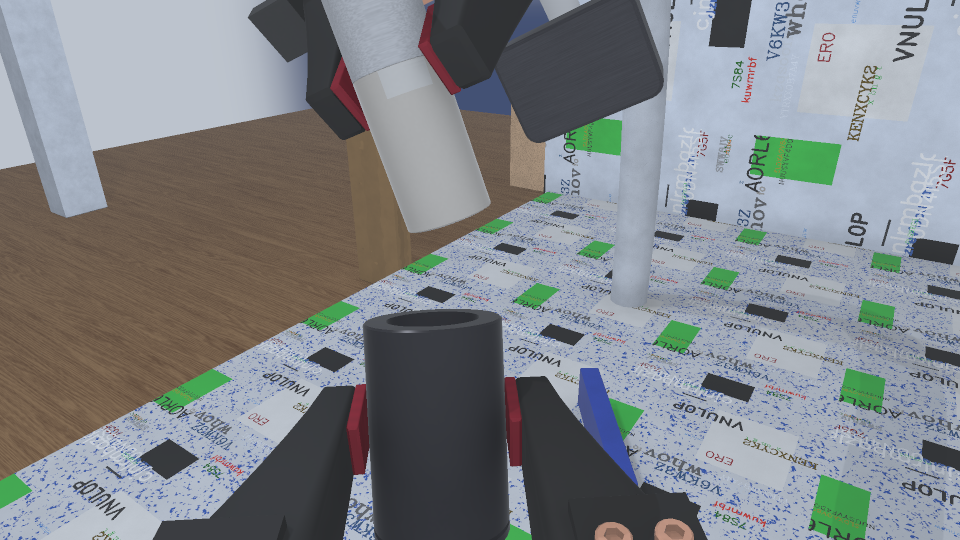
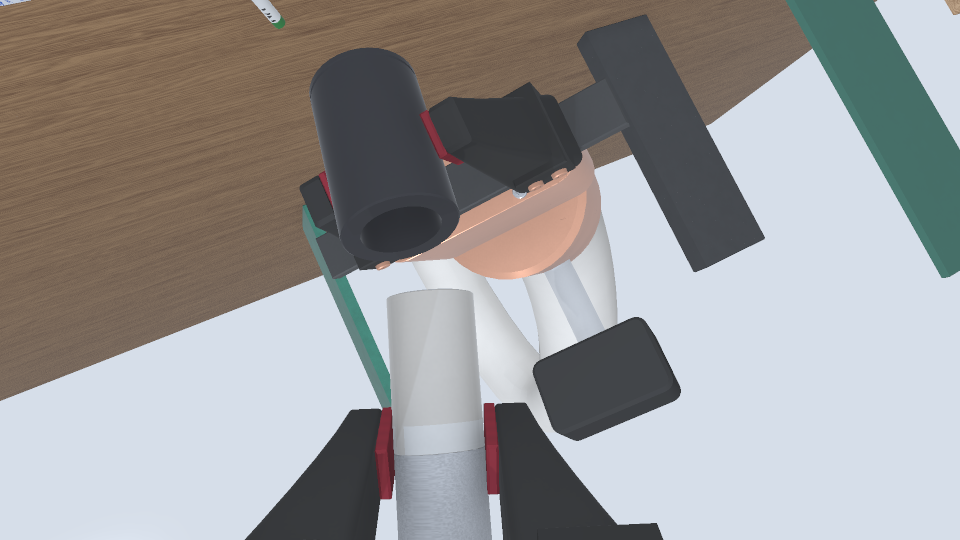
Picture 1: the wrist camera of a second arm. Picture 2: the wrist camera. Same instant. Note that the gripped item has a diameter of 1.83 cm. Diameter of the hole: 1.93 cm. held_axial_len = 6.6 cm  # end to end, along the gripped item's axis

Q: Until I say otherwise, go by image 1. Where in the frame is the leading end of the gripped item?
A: [450, 218]

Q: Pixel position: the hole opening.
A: [432, 318]

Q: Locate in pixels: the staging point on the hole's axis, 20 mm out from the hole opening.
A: [428, 220]

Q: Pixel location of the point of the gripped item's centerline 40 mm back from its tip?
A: [381, 25]

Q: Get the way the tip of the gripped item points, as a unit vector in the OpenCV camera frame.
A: [0.32, 0.92, 0.23]

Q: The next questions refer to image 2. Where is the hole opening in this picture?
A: [401, 230]

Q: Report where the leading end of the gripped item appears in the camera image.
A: [430, 295]

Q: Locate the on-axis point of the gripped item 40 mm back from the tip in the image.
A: [442, 493]

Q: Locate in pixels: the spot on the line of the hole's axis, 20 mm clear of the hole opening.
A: [422, 306]

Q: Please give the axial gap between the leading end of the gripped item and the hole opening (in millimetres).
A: 20 mm

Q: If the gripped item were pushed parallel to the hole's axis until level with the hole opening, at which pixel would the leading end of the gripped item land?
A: [408, 215]

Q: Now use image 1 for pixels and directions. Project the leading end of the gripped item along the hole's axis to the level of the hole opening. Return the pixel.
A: [454, 314]

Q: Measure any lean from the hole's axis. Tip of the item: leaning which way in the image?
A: Right

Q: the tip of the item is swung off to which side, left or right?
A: right

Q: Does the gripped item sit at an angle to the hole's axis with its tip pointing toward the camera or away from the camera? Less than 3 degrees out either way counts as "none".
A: Away

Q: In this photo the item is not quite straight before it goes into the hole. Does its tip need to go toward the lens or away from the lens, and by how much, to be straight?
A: Toward the lens, 9°

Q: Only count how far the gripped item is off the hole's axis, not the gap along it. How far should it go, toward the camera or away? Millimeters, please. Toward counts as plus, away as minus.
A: +4 mm

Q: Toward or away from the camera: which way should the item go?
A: Toward the camera

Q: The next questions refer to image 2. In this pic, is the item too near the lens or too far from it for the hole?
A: Too near

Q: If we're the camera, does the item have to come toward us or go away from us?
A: away from us

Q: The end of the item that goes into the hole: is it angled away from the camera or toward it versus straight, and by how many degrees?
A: Toward the camera, 16°

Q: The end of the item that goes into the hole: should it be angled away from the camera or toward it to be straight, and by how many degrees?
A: Away from the camera, 16°

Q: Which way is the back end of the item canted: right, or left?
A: It's canted left.

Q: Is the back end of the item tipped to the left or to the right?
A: left
